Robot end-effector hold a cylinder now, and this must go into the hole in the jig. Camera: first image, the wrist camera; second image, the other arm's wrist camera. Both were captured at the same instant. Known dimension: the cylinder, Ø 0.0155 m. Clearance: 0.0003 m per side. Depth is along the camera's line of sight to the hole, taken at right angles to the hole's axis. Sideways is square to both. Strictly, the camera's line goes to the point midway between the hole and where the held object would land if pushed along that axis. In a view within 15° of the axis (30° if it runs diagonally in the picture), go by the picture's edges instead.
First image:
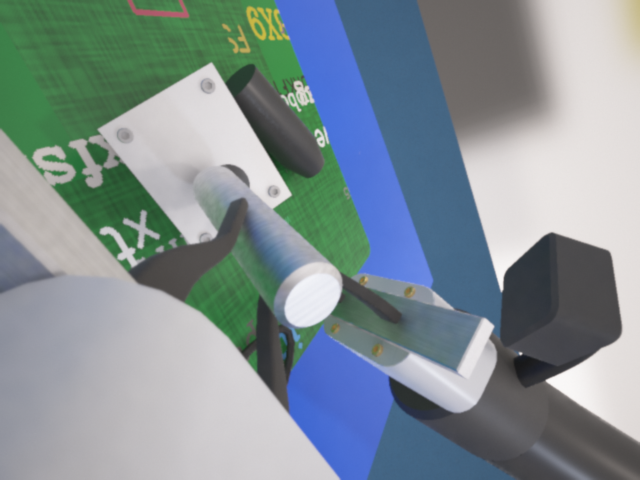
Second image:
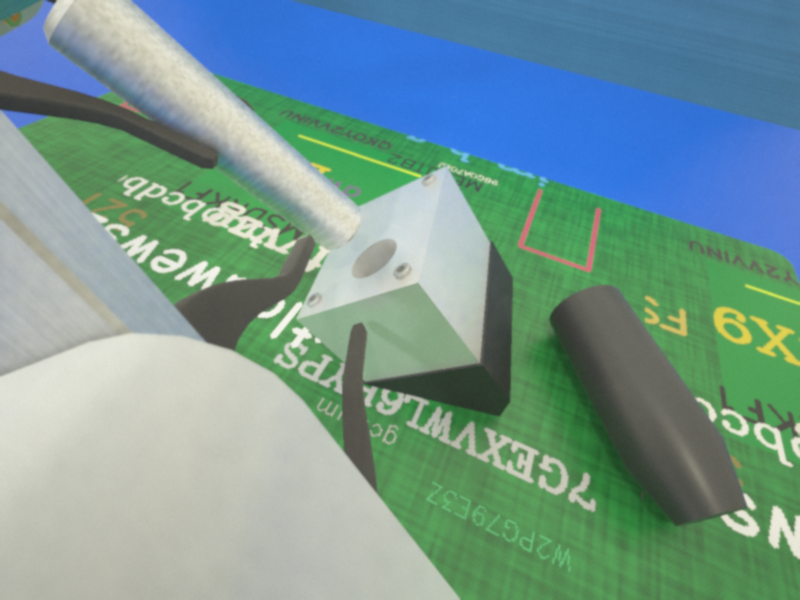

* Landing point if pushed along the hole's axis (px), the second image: (363,253)

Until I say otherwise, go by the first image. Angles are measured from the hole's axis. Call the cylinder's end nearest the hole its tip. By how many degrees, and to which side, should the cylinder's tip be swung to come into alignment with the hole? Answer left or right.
5 degrees, right

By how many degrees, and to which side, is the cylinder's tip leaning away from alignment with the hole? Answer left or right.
5 degrees, left
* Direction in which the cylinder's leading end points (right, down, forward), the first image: [-0.49, -0.44, 0.75]
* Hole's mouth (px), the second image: (373,258)
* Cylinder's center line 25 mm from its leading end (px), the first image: (238,214)
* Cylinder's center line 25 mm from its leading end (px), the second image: (275,173)
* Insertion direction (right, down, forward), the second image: [0.53, 0.64, 0.56]

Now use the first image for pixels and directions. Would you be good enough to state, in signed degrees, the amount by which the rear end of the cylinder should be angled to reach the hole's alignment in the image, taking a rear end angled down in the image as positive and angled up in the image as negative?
-12°

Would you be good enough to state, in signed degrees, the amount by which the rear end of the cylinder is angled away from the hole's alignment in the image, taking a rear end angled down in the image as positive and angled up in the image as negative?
+12°
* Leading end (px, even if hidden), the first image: (214,186)
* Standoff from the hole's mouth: 10 mm
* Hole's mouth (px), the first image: (229,186)
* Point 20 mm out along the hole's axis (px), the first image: (242,192)
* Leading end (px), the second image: (344,230)

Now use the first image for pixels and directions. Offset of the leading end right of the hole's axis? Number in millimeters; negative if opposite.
-7

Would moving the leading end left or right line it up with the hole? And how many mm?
7 mm right
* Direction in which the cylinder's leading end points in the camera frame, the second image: [0.60, 0.45, 0.67]

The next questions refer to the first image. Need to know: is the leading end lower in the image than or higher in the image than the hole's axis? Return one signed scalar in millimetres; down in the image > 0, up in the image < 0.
-1
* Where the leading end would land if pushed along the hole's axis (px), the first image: (209,183)

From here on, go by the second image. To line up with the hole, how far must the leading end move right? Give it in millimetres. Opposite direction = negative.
1

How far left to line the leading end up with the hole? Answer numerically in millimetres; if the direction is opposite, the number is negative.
-1
